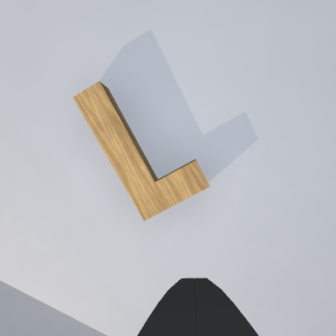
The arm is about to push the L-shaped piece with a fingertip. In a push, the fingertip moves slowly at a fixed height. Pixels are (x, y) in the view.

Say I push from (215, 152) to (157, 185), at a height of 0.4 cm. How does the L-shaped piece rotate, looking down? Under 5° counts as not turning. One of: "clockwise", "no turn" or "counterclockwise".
clockwise
